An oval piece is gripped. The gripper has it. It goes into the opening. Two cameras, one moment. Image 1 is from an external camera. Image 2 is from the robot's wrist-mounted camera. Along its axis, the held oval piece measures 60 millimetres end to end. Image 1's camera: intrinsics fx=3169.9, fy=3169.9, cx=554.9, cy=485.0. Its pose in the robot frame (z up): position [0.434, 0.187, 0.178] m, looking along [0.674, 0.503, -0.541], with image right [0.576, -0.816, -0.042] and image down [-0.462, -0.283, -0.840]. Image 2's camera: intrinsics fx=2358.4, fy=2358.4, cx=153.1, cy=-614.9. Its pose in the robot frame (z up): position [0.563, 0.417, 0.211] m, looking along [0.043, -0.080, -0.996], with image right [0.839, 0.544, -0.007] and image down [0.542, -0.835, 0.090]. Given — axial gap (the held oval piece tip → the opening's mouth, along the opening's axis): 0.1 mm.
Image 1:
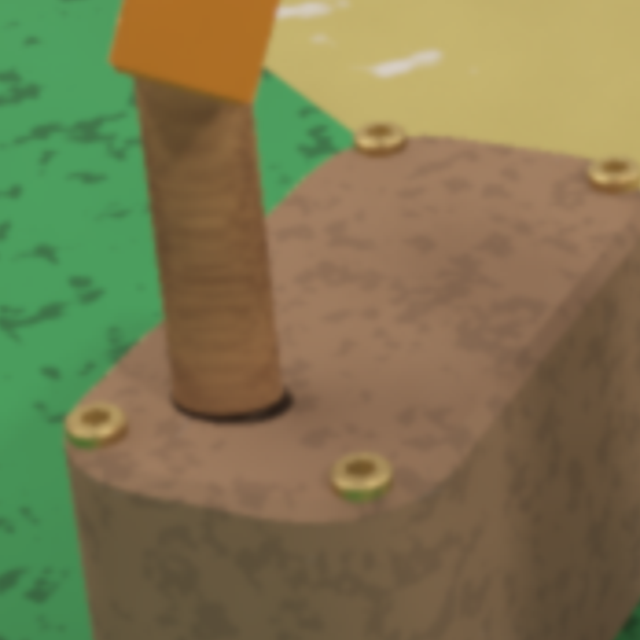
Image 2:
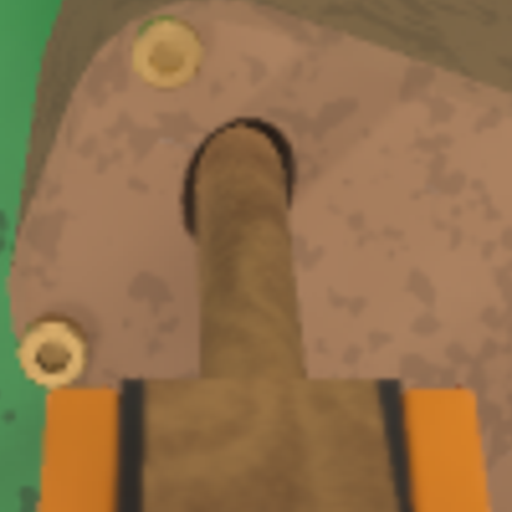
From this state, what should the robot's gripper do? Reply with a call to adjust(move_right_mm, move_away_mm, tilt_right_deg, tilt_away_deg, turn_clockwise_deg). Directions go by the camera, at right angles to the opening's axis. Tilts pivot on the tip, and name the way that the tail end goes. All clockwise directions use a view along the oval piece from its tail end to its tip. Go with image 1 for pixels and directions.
adjust(0.3, -0.2, 0, 0, 21)
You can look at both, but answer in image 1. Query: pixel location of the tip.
(228, 396)
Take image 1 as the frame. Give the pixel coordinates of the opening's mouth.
(231, 398)
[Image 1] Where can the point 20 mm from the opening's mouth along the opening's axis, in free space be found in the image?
(208, 196)
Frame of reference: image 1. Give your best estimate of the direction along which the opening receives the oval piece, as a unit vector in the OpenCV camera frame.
[0.04, 0.84, 0.54]
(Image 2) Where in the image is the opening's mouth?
(238, 187)
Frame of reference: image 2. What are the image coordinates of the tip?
(240, 185)
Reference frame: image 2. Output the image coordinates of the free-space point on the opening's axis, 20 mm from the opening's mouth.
(246, 312)
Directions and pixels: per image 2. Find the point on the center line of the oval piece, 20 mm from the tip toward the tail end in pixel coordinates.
(248, 309)
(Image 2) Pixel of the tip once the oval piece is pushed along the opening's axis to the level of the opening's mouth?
(240, 184)
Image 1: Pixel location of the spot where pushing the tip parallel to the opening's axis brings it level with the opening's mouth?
(228, 397)
